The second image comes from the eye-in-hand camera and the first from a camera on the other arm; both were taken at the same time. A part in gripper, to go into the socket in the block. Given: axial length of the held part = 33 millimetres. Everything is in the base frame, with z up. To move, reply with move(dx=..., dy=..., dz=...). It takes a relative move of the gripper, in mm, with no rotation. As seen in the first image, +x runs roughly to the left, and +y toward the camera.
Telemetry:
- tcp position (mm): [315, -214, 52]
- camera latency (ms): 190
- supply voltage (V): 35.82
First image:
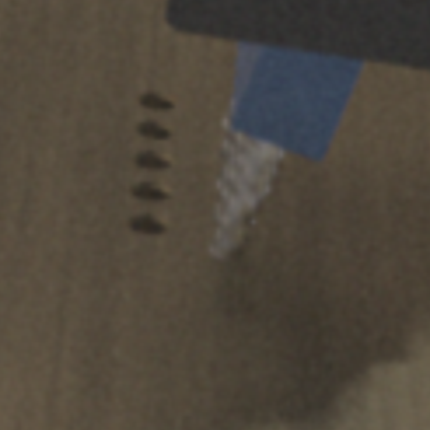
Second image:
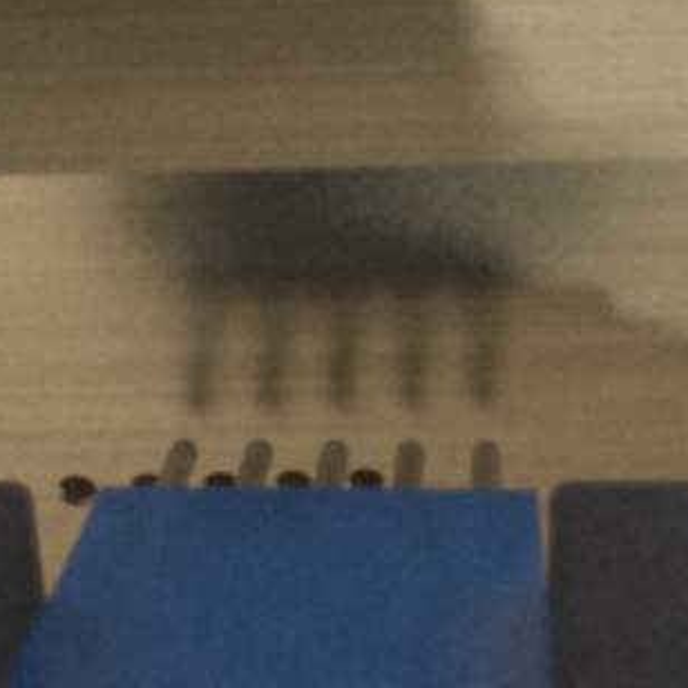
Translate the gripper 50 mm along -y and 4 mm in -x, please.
move(dx=-4, dy=-50, dz=0)
